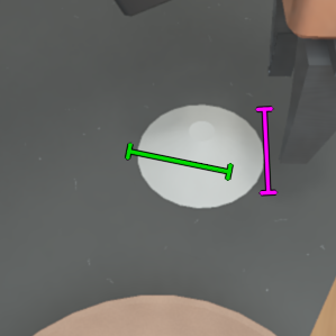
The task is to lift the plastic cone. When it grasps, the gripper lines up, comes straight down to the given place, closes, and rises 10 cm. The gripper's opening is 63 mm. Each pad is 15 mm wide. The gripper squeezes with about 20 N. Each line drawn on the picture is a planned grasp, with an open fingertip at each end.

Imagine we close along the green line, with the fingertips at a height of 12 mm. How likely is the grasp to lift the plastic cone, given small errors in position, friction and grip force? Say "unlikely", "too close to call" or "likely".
unlikely
